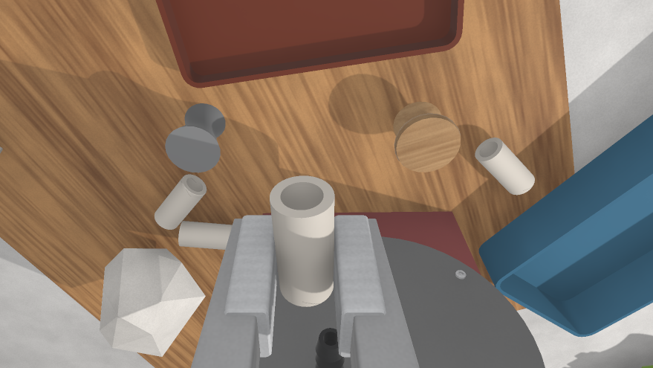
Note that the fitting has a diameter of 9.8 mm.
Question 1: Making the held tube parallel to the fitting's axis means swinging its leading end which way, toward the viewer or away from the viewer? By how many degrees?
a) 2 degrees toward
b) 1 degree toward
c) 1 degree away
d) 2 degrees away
a
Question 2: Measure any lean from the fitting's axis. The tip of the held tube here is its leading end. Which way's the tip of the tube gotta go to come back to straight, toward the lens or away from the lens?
Toward
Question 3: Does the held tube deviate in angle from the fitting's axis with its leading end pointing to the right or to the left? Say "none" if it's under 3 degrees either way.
none
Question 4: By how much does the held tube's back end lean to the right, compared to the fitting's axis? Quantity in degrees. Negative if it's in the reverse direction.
-1
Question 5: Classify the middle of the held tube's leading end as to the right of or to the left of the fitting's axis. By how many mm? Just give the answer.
left, 7 mm
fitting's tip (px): (330, 338)
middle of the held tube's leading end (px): (306, 284)
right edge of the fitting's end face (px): (342, 338)
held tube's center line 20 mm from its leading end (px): (304, 233)
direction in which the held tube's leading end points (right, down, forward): [0.04, 0.81, 0.59]
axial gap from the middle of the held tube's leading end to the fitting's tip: 27 mm
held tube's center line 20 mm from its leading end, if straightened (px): (306, 231)
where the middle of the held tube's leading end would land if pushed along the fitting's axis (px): (307, 339)
